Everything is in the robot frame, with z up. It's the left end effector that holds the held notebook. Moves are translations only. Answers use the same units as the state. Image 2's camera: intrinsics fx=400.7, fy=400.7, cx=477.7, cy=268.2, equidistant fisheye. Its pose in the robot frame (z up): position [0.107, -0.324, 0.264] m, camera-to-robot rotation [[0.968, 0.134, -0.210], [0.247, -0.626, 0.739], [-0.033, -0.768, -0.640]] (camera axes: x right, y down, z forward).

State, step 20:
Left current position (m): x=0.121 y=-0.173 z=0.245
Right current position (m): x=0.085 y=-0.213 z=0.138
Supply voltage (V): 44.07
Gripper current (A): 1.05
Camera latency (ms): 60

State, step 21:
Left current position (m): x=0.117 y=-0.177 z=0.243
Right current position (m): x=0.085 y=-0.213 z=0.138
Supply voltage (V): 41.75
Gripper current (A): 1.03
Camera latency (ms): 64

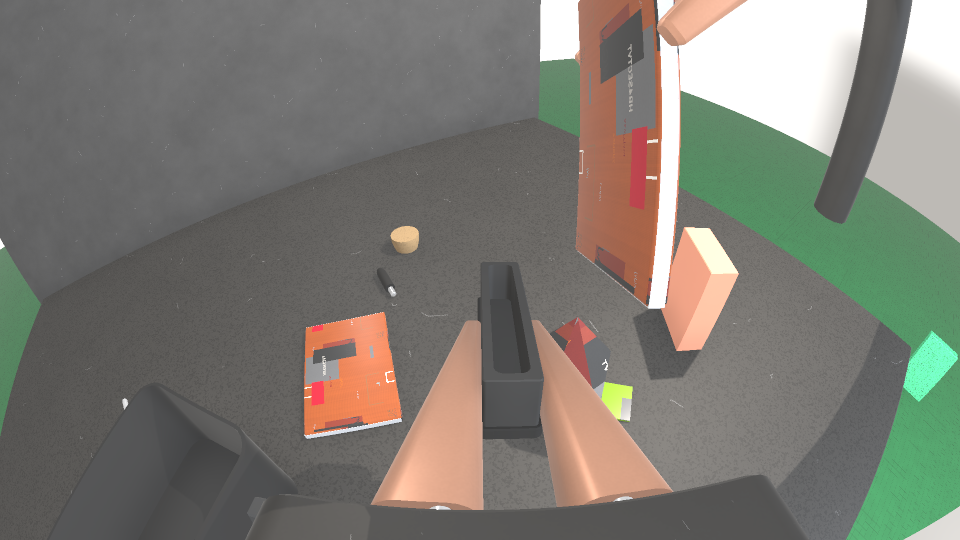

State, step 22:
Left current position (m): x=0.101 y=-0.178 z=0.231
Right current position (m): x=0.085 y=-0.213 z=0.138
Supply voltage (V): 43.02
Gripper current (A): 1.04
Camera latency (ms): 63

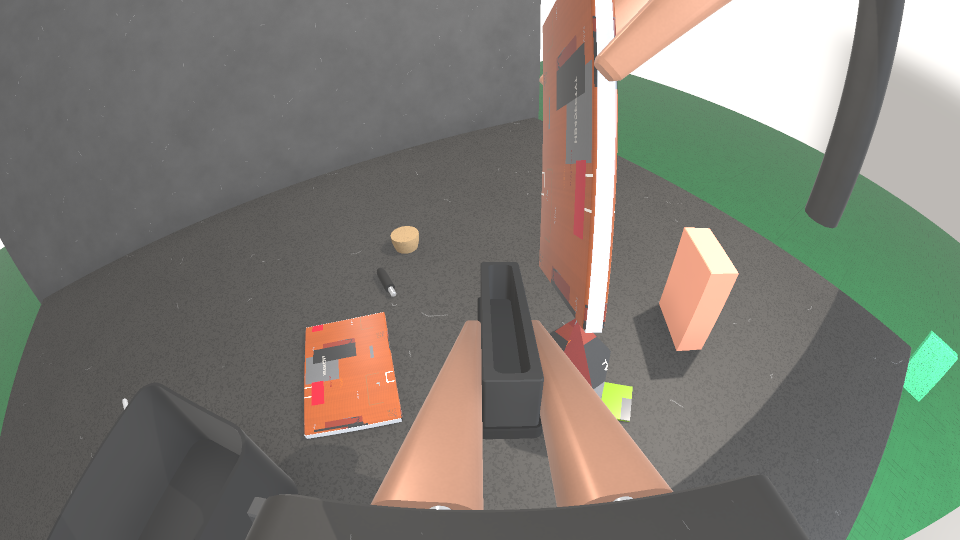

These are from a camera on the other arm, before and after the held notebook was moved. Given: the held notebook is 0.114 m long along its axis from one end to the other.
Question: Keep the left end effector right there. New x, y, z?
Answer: x=0.101 y=-0.178 z=0.231

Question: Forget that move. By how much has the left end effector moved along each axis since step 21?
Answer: x=-0.016 y=-0.001 z=-0.012

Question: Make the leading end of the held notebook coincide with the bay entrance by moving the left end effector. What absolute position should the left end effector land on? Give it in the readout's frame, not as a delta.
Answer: x=0.079 y=-0.184 z=0.225
